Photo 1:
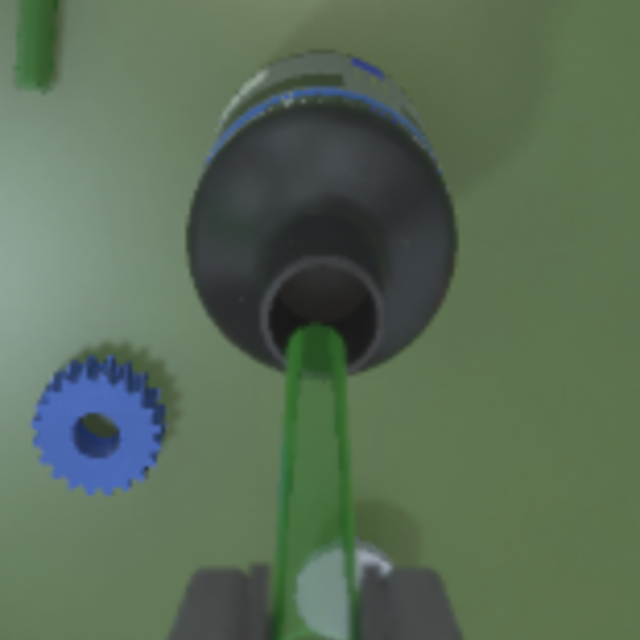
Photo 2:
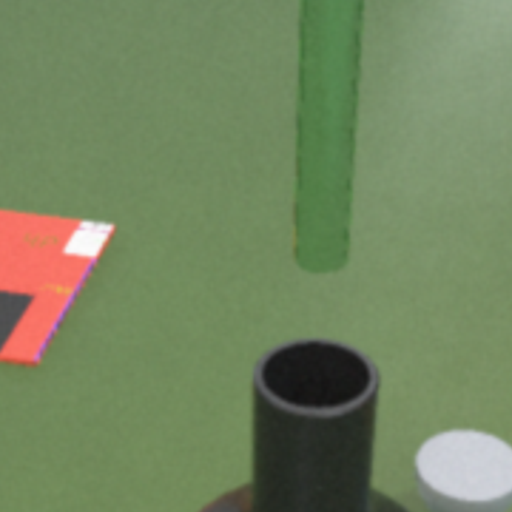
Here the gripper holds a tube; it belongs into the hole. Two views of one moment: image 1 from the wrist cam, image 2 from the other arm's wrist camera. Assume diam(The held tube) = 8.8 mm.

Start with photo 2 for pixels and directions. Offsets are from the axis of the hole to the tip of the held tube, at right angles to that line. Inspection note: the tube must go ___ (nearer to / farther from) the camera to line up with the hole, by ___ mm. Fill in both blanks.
Farther from, 3 mm
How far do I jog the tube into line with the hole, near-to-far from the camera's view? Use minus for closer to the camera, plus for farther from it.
+3 mm
